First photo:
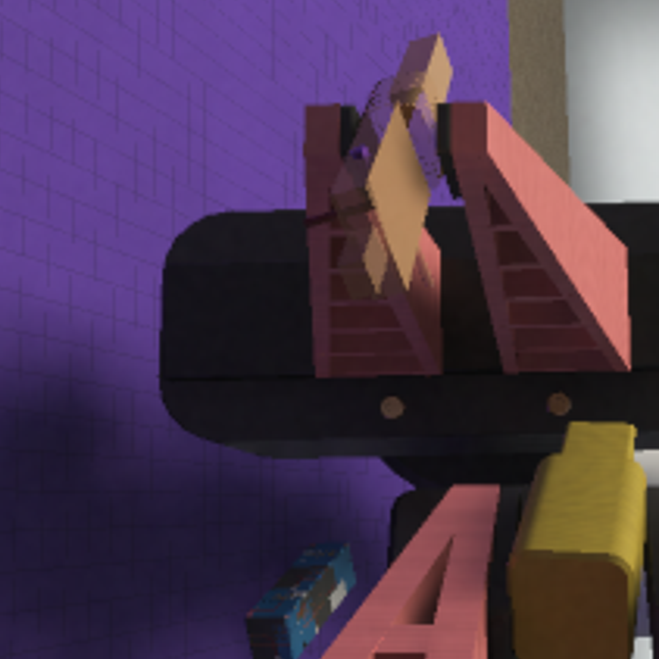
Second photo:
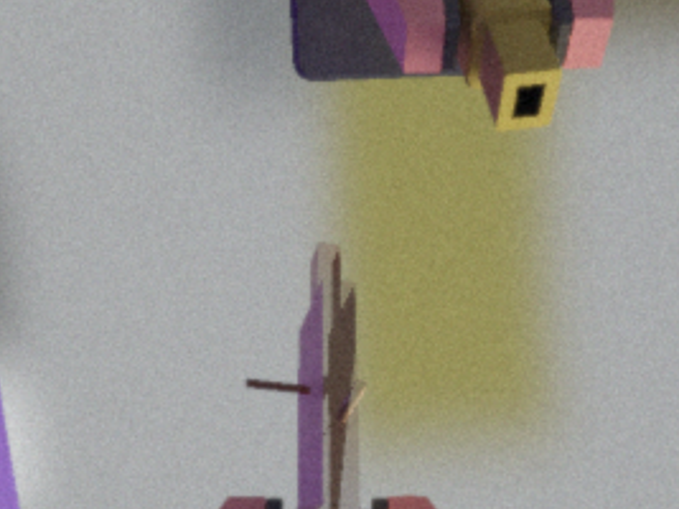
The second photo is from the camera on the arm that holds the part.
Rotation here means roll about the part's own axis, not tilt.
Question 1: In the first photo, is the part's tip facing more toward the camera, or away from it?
toward
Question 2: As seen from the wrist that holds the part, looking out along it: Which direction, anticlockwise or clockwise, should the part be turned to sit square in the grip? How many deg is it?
anticlockwise, 15°
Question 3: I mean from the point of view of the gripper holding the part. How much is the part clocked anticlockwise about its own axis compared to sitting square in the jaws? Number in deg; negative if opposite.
-15
